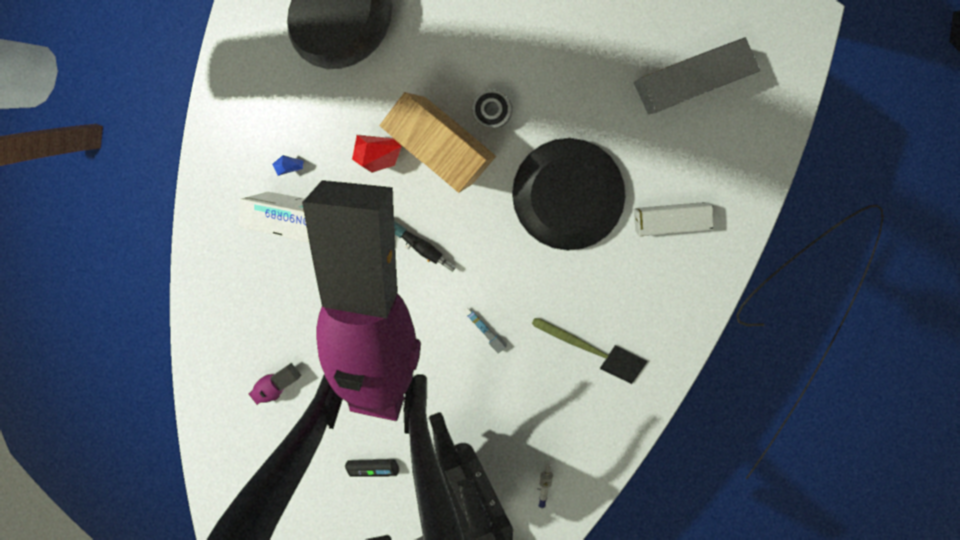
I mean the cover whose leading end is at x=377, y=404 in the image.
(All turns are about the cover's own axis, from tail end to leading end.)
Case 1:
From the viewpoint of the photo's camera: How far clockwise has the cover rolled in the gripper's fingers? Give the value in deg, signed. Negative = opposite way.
10.1
